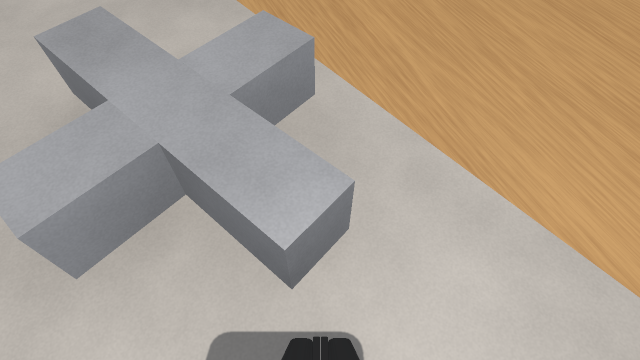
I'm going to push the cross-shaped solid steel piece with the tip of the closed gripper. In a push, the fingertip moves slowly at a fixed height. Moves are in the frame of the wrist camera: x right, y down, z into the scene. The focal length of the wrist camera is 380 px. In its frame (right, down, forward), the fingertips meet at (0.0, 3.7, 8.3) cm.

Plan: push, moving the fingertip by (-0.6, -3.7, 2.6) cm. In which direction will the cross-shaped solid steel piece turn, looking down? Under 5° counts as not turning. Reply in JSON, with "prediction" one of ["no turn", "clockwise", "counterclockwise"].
{"prediction": "counterclockwise"}

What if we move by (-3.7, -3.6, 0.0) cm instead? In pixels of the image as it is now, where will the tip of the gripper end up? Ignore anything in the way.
(150, 186)

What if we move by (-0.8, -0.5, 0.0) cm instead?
(284, 329)
